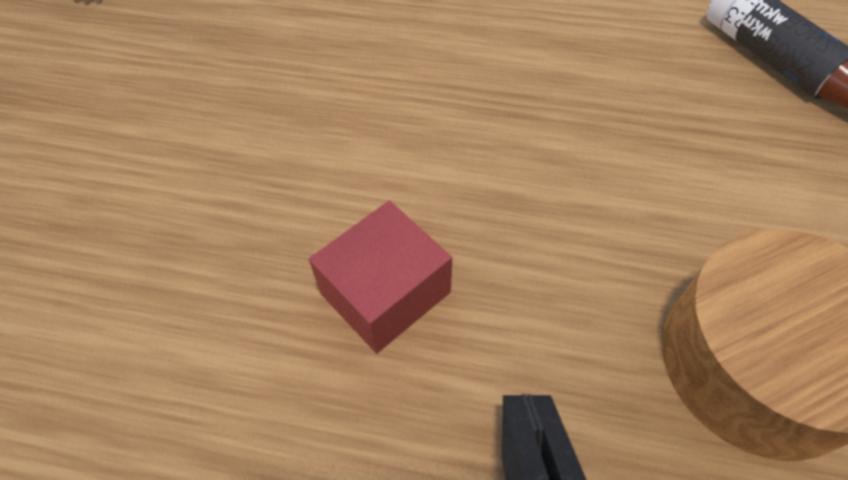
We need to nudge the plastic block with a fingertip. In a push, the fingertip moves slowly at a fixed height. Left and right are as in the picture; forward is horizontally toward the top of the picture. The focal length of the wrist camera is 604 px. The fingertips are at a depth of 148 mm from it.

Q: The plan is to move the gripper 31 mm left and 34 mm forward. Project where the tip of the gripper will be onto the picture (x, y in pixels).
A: (400, 301)

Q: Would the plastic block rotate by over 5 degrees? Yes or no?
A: No
